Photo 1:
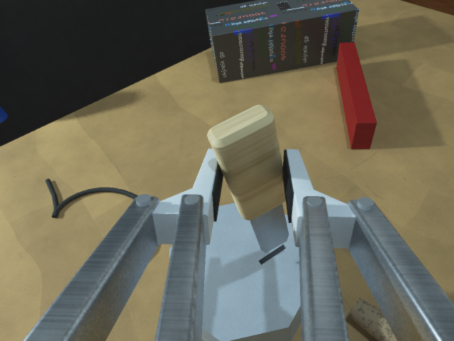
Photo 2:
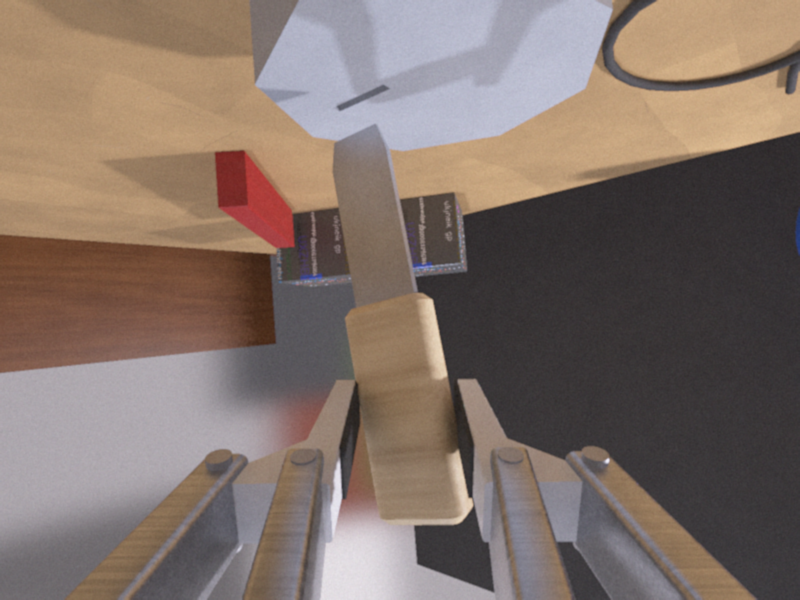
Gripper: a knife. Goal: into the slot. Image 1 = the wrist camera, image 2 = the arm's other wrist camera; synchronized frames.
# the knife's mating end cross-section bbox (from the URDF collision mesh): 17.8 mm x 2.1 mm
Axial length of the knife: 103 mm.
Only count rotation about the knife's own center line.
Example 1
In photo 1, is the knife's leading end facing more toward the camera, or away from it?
away

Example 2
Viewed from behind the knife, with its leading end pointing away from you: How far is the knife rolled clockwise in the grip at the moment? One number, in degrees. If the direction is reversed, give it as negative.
-28

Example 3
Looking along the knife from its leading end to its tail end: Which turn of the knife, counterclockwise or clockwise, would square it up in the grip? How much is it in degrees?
28° counterclockwise
